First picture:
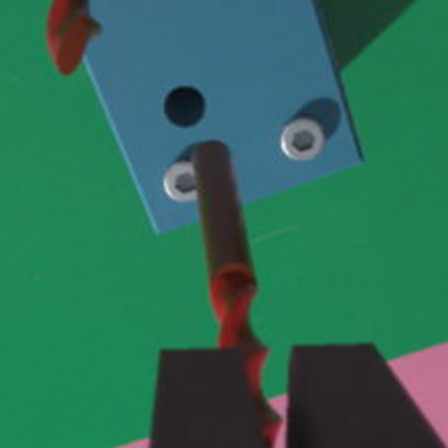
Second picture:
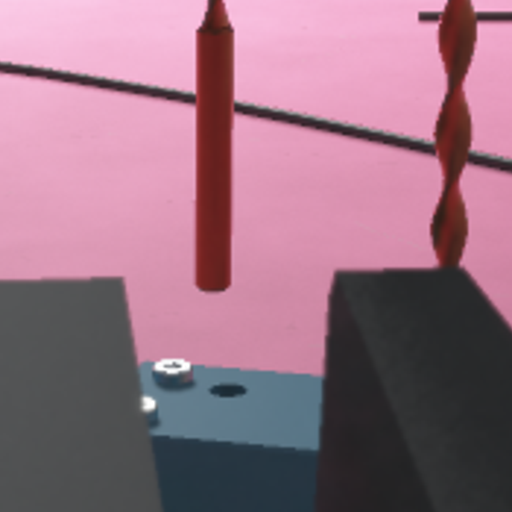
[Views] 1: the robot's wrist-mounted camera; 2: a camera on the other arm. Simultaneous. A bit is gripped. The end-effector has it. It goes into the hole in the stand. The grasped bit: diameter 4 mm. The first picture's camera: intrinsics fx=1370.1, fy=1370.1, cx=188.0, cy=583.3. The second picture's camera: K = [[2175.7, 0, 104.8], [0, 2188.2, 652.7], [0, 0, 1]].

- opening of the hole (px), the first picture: (184, 106)
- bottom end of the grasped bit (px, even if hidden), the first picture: (211, 158)
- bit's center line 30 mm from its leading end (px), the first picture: (234, 296)
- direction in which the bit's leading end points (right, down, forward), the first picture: [-0.05, -0.62, 0.78]
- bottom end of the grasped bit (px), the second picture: (213, 287)
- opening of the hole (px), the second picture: (228, 390)
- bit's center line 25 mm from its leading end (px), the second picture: (215, 59)
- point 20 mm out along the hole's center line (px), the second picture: (227, 216)
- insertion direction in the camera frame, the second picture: [0.03, 0.90, 0.44]
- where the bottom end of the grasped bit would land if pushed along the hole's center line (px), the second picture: (213, 396)
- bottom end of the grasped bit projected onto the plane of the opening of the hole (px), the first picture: (208, 108)
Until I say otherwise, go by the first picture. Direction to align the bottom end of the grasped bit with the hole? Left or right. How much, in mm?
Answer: left, 2.5 mm
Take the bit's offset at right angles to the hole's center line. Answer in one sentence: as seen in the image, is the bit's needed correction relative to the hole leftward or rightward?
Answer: Its needed correction is leftward.
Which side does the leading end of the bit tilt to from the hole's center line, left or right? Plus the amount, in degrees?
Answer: left, 1.9°
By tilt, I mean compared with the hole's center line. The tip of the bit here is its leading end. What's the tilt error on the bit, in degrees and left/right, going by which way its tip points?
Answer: 1.9° left
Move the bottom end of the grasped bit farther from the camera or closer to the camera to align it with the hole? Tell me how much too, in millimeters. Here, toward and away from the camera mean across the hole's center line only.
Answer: closer, 0.3 mm
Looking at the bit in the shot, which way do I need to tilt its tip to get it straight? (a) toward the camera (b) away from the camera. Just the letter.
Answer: a
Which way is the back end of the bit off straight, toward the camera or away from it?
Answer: Toward the camera, by 2.3°.
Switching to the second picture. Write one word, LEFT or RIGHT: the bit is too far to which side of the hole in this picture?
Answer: LEFT
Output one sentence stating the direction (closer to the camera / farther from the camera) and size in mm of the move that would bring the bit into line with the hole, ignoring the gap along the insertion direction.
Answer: Move it 1.9 mm farther from the camera.
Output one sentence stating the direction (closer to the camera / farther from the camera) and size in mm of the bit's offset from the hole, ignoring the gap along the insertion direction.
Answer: The bit is 1.9 mm closer to the camera.
